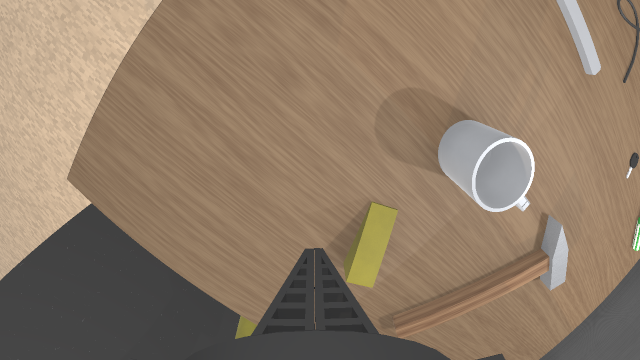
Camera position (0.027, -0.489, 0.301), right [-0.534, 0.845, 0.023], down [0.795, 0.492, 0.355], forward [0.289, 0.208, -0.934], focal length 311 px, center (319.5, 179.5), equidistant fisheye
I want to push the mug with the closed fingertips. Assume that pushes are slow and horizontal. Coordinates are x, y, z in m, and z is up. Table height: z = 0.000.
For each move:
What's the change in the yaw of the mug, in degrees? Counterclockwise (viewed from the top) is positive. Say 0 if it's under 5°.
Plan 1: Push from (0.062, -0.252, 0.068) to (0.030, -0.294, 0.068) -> -11
